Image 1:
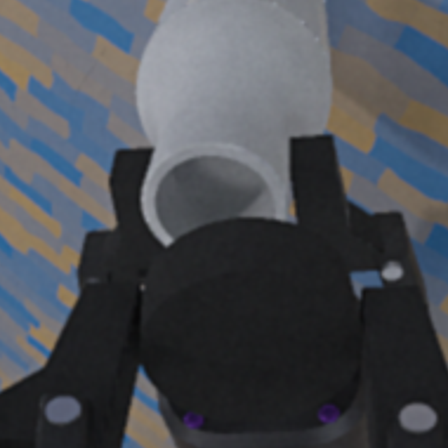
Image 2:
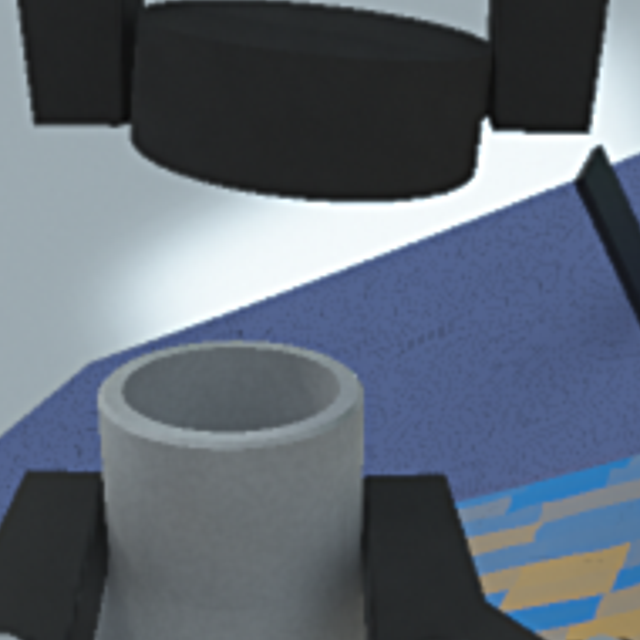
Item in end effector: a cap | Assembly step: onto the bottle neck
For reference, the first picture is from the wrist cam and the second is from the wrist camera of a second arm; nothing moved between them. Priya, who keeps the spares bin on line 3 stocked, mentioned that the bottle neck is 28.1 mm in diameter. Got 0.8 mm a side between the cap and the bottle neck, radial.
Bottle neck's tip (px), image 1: (214, 207)
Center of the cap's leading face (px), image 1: (248, 298)
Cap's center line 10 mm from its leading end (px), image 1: (251, 342)
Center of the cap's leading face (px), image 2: (303, 150)
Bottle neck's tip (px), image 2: (230, 386)
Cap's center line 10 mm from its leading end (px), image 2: (313, 50)
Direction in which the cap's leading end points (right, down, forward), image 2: [-0.10, 0.96, 0.26]
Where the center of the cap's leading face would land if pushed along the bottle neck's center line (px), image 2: (303, 391)
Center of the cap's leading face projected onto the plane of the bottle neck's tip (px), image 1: (255, 210)
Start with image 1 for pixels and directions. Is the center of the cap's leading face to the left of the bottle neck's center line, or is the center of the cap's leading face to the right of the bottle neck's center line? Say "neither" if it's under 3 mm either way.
Right
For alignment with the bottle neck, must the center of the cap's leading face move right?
No
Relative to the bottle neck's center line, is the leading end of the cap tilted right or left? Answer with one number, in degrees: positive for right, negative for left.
-6.4
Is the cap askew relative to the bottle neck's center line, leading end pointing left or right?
Left
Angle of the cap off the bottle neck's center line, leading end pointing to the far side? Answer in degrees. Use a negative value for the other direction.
-1.9
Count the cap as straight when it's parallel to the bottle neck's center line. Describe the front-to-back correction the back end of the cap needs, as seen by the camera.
Leaning toward the camera
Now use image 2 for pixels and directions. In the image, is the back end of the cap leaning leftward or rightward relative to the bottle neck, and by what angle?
Rightward, 5.7°
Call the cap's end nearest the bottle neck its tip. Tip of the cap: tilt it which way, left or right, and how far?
5.7° to the right
